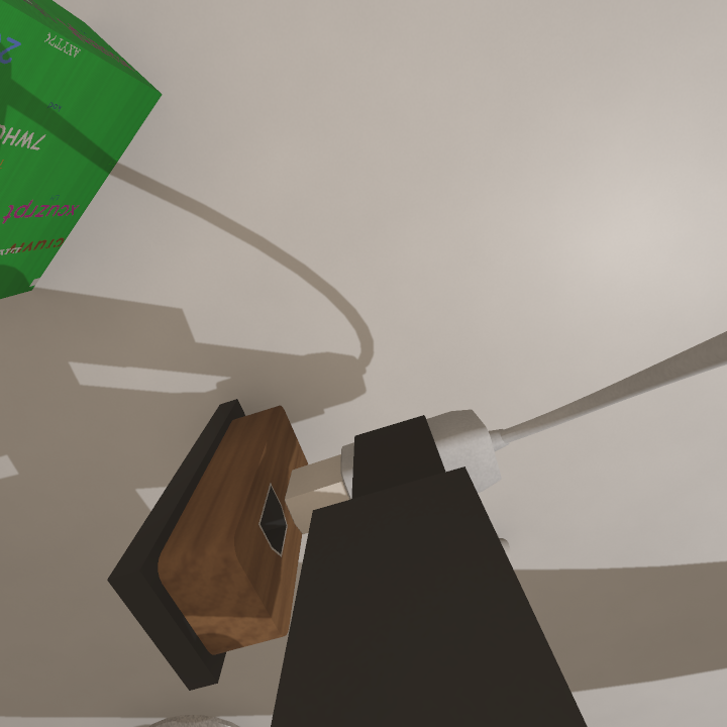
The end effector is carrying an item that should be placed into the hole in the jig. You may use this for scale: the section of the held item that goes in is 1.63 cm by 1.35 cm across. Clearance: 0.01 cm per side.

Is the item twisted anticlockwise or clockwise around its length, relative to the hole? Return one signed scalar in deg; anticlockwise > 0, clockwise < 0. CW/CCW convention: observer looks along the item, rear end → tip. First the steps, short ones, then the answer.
Across its tip, its midline runs from x=287, y=484 to x=304, y=522
Matched to the hole, that would run from x=287, y=485 to x=304, y=520
So it's rolled about 6° clockwise
Final answer: -6
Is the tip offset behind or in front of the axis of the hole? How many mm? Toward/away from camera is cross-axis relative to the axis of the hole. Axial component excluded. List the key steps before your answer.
Tip at x=296, y=503, hole at x=274, y=521
Gap along the axis ≈ 6.9 mm
Pushed straight in, it lands at x=274, y=509
Its miss has a component of 1.8 px away from the viewer
Scale that way ≈ 1.28 px/mm
Offset = 1.8 / 1.28 = 1.4 mm
Final answer: behind, 1.4 mm
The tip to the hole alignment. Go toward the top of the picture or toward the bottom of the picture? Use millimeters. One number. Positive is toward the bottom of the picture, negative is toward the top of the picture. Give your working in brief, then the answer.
Tip at x=296, y=503, hole at x=274, y=521
Gap along the axis ≈ 6.9 mm
Pushed straight in, it lands at x=274, y=509
Its miss has a component of 11.6 px toward the top of the picture
Scale that way ≈ 3.56 px/mm
Offset = 11.6 / 3.56 = 3.3 mm
Final answer: 3.3
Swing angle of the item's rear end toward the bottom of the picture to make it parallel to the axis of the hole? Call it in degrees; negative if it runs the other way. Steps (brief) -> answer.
Tip at x=296, y=503
50 mm back along its center line: x=458, y=451
If it were straight, that would be at x=460, y=455
The difference has a component of 4.5 px toward the top of the picture
At about 3.61 px/mm, that's 4.5 / 3.61 = 1.2 mm
Its rear end leans asin(1.2 / 50) = 1° that way, so its tip points toward the bottom of the picture
Final answer: 1
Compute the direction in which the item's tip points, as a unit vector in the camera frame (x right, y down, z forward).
[-0.95, 0.31, 0.04]
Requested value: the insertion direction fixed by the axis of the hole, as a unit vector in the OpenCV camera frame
[-0.95, 0.30, 0.08]
